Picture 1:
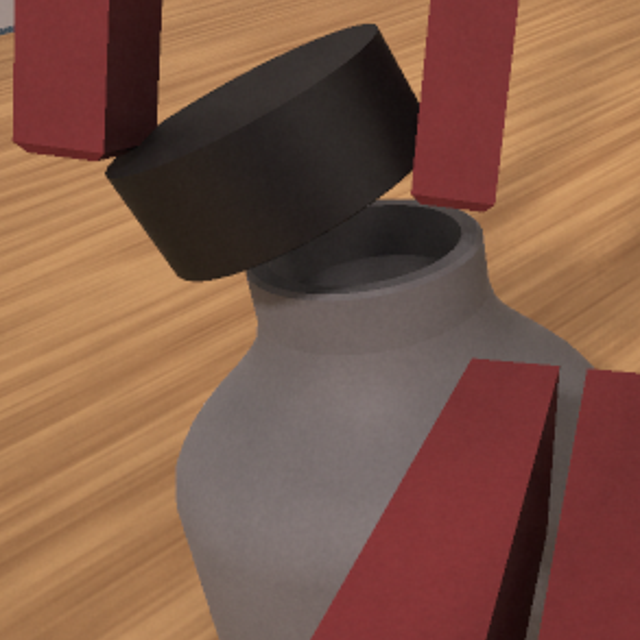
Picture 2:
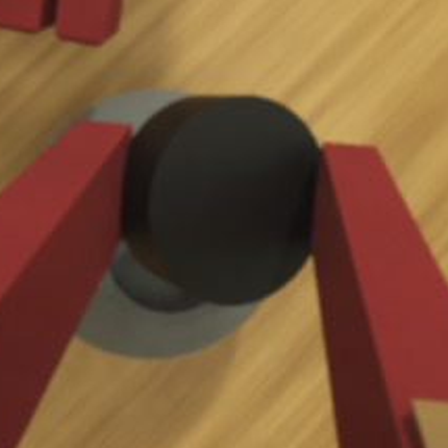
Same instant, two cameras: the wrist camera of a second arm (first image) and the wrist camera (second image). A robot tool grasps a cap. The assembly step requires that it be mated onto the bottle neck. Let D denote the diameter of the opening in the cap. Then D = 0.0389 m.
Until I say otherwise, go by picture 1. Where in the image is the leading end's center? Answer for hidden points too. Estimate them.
[306, 199]
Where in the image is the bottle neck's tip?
[364, 242]
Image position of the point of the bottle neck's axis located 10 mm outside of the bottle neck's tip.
[353, 184]
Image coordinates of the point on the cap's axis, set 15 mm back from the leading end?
[248, 106]
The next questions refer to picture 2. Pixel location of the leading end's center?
[205, 190]
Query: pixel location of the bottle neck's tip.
[174, 246]
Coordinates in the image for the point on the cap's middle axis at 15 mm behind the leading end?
[242, 199]
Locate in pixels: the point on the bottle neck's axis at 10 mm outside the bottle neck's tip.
[179, 254]
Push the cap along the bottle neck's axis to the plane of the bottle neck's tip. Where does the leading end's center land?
[196, 185]
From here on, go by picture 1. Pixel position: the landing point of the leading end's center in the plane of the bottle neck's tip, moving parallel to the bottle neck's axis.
[324, 285]
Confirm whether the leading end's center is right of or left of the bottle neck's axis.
left
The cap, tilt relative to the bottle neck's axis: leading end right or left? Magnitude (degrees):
right, 20°
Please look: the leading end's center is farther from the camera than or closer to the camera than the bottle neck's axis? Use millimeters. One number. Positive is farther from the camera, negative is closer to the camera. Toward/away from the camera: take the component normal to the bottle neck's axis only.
-13
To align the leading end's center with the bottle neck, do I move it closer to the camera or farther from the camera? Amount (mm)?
farther, 13 mm
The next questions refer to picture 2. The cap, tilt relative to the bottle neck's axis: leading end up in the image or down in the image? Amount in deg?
up, 2°
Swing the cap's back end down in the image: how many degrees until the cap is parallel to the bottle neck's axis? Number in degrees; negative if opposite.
-2
